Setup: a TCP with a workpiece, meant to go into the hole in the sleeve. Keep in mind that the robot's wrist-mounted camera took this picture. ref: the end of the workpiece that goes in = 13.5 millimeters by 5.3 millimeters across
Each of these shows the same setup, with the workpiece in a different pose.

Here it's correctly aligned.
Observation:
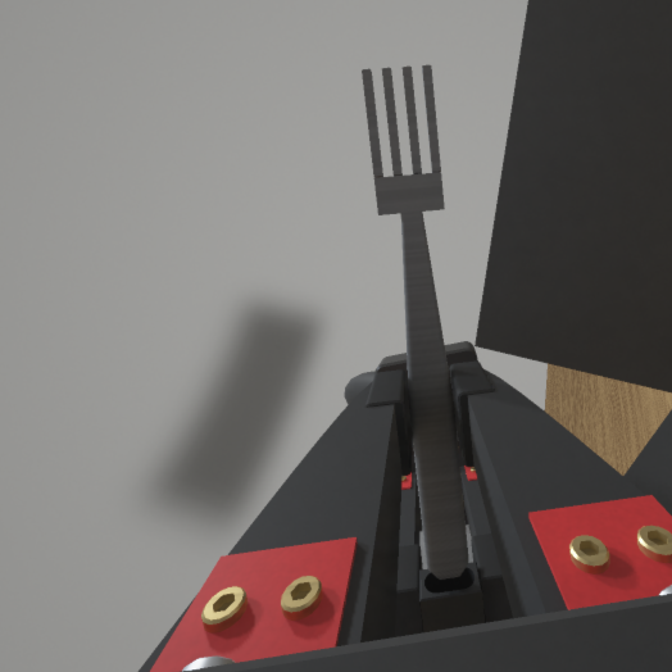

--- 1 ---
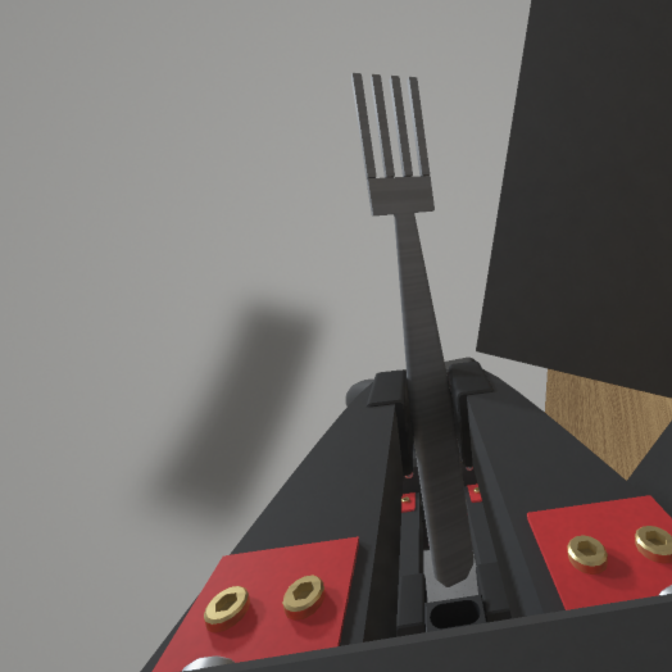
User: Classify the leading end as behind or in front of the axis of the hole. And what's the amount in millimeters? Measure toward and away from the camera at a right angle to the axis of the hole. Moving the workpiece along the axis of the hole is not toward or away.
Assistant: in front, 0.9 mm

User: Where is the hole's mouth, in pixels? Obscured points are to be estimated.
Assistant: (455, 613)
